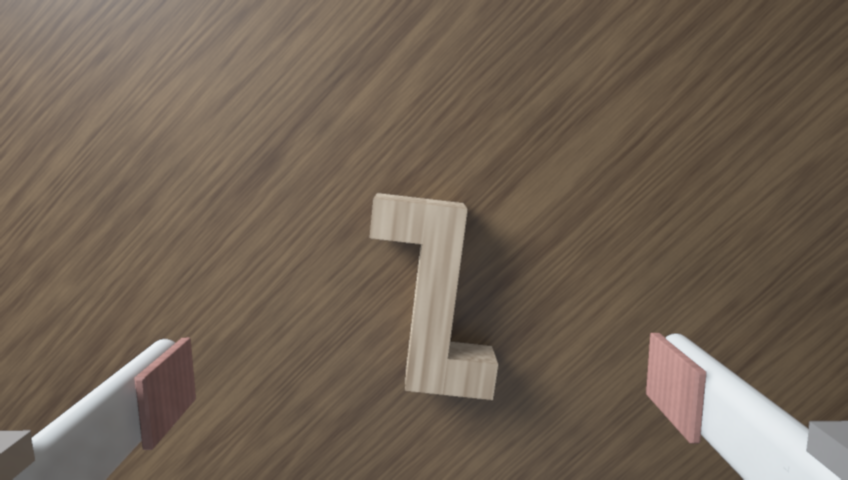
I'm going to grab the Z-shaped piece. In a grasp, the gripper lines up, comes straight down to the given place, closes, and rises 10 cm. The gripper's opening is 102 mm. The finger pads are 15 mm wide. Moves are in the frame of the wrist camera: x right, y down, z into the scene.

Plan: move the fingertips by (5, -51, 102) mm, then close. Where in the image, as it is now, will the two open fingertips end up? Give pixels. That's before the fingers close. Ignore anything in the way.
(310, 186) and (558, 184)

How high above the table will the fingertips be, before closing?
4 mm

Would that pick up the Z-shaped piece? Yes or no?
No

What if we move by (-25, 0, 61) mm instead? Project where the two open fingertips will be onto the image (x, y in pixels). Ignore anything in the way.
(196, 325) and (500, 322)

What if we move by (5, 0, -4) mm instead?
(208, 372) and (677, 367)

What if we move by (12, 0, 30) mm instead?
(281, 342) and (644, 338)

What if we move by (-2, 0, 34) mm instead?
(237, 340) and (592, 336)

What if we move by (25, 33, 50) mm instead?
(339, 436) and (661, 432)

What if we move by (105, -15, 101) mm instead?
(555, 273) and (803, 270)

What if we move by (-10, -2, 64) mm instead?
(244, 318) and (541, 315)
